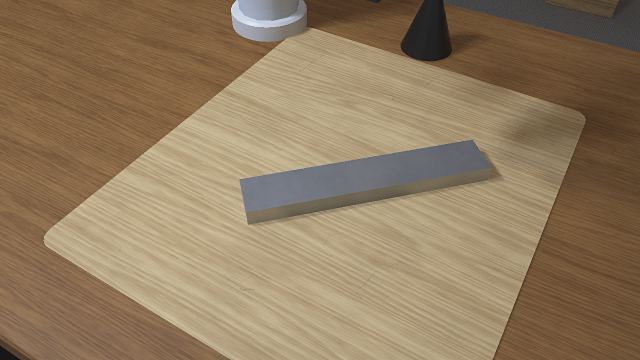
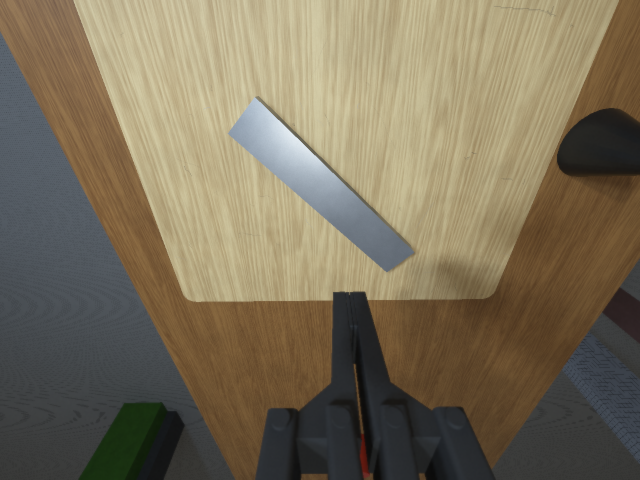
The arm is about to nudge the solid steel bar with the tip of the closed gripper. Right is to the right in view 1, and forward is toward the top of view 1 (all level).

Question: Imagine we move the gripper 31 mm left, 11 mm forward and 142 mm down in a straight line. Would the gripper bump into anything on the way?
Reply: No.
